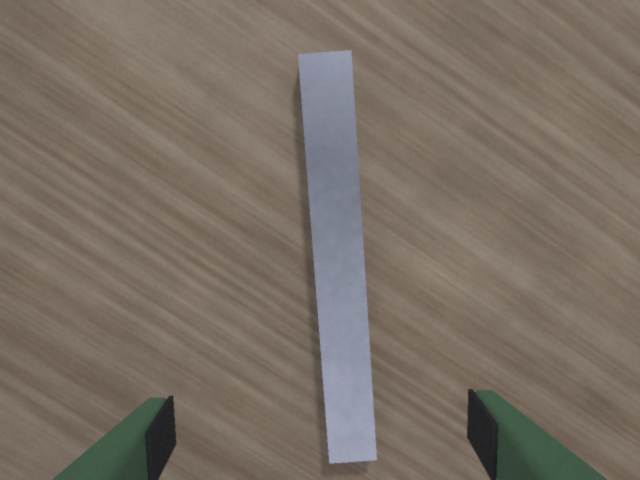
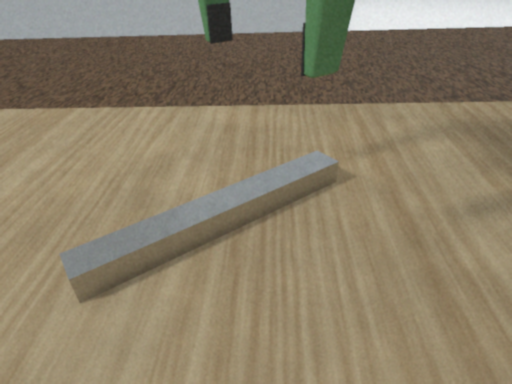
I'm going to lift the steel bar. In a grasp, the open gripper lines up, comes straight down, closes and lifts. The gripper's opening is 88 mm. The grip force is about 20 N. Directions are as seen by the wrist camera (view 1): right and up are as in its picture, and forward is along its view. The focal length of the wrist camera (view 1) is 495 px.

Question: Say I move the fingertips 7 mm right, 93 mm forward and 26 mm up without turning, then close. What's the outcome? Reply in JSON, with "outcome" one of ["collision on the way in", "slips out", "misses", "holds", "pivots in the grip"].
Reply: {"outcome": "holds"}

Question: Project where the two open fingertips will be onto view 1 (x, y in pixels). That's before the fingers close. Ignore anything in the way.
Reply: [245, 297] and [425, 293]

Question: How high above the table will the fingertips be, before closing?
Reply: 14 mm

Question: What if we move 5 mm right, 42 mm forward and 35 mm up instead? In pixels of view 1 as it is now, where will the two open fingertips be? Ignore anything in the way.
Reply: [219, 289] and [447, 285]

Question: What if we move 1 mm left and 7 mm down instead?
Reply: [171, 443] and [463, 436]

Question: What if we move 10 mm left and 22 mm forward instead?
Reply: [165, 396] and [420, 391]

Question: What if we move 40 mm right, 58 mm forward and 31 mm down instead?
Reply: [311, 443] and [521, 438]

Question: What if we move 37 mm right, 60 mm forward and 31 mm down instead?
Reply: [304, 441] and [512, 436]
